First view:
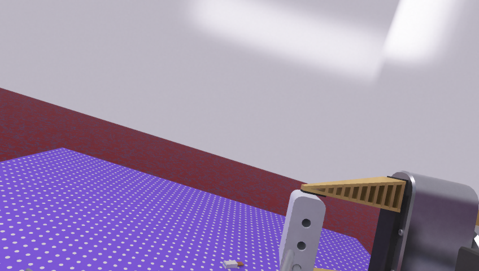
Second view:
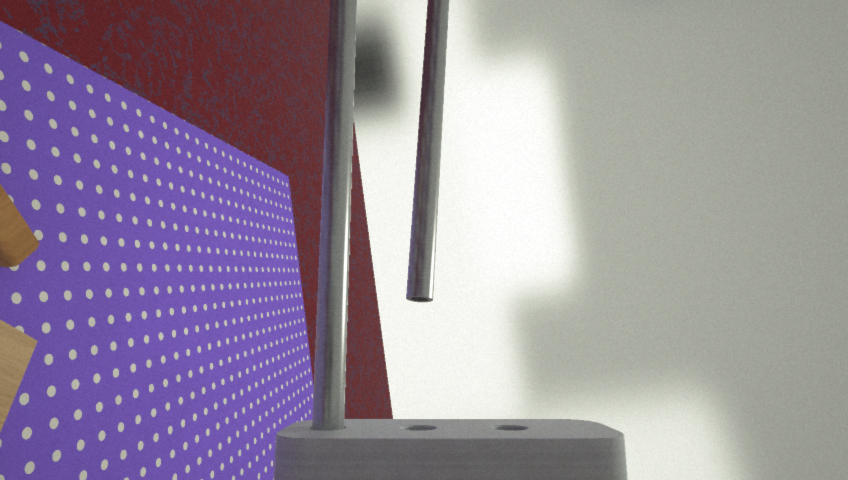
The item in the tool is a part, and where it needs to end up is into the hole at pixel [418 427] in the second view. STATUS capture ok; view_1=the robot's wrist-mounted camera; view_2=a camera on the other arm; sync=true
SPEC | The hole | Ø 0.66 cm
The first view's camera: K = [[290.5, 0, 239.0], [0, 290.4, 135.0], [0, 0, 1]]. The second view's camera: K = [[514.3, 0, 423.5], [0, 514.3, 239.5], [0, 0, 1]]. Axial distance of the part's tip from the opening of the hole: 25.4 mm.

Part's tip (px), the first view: (290,254)
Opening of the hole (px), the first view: (301,246)
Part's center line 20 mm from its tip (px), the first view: (287,262)
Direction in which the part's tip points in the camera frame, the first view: [0.24, 0.15, 0.96]
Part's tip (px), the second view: (419,299)
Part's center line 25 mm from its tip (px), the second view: (426,196)
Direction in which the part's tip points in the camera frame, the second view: [-0.06, 0.94, -0.35]
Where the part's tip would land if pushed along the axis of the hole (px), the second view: (419,420)
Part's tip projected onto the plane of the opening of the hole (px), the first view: (288,242)
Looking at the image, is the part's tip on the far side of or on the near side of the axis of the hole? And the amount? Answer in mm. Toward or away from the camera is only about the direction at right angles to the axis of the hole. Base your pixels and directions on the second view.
Far side, 10 mm
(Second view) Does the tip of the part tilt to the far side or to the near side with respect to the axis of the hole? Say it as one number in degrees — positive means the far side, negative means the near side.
-8.6
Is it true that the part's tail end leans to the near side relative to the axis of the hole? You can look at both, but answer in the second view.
No
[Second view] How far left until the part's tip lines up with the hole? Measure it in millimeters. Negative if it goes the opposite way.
0
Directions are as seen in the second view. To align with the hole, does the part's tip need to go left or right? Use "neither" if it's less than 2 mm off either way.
neither
